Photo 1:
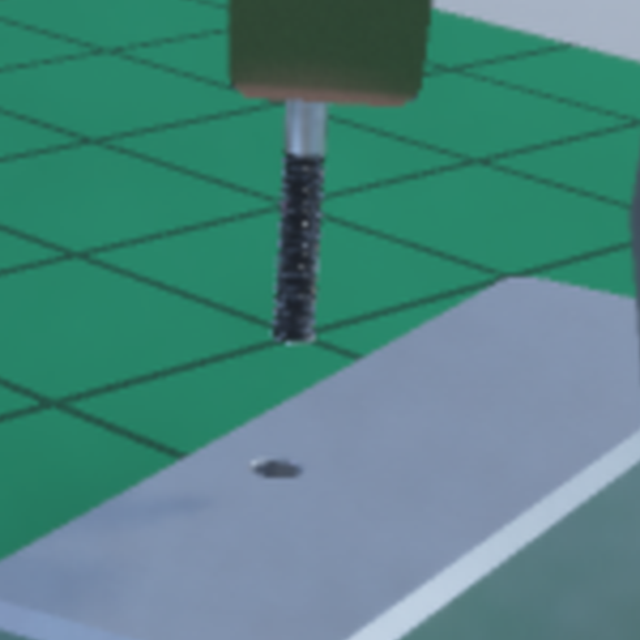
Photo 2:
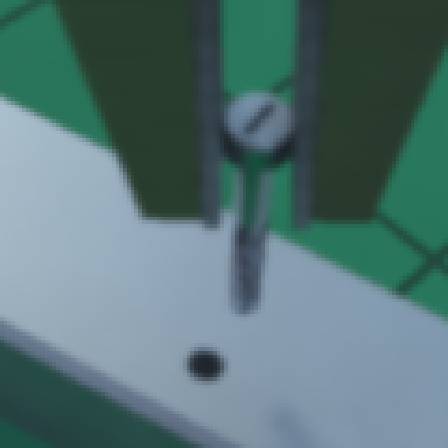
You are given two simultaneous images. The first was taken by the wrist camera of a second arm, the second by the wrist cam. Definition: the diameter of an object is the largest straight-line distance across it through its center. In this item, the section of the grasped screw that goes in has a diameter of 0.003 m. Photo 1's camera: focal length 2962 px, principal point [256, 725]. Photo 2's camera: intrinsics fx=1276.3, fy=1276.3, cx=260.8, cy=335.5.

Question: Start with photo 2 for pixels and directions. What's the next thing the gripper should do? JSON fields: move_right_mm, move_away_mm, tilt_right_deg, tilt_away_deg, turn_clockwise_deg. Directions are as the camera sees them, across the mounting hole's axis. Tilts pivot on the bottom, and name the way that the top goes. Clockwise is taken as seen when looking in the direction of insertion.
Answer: {"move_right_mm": -2.3, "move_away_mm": -0.9, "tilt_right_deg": 4, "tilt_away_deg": 1, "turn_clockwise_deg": 0}
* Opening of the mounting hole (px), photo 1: [276, 468]
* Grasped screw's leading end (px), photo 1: [292, 338]
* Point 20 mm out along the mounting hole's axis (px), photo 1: [294, 188]
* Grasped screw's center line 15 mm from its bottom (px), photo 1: [306, 116]
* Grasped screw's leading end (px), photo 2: [243, 302]
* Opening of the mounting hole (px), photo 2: [205, 364]
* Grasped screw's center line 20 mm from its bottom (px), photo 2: [255, 157]
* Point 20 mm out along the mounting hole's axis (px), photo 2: [228, 240]
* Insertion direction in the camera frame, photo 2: [-0.13, 0.54, 0.83]
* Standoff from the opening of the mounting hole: 10.3 mm
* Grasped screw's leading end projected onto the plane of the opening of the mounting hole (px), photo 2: [230, 361]
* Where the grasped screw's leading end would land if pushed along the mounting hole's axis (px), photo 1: [283, 481]
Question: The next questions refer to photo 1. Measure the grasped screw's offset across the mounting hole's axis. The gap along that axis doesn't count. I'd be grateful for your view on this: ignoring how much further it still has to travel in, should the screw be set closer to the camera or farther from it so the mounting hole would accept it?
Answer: farther
